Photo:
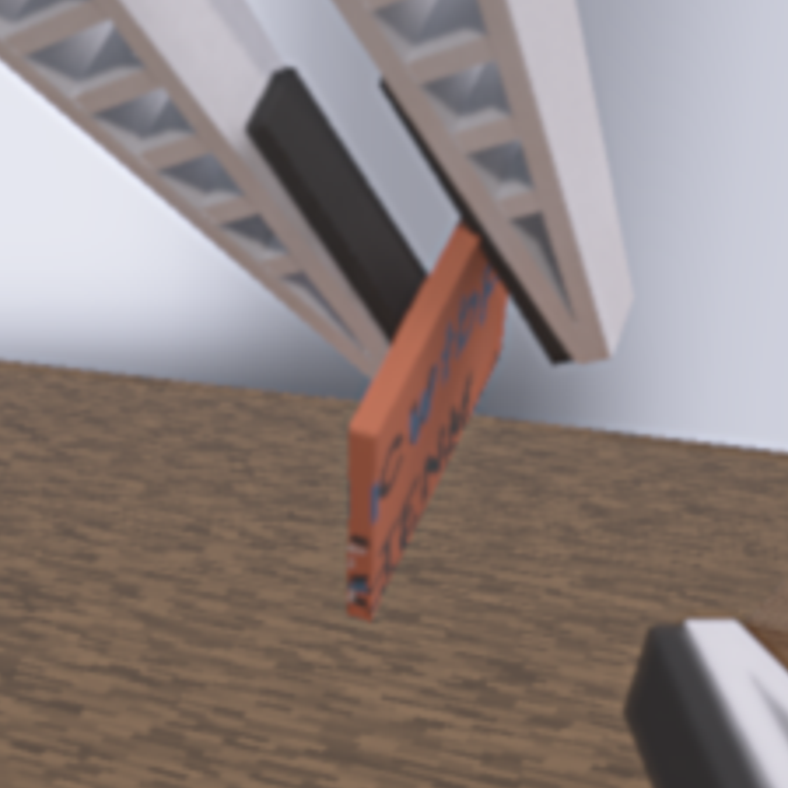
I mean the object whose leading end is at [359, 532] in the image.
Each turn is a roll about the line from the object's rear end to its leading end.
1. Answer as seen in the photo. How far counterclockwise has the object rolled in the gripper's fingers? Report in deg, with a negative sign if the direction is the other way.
-31
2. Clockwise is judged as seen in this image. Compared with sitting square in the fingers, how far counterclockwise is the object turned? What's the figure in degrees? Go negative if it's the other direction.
-31
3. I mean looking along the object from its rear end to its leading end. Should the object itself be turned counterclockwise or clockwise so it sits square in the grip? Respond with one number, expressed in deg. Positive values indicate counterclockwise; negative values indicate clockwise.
-31
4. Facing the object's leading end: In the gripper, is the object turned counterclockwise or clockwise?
clockwise
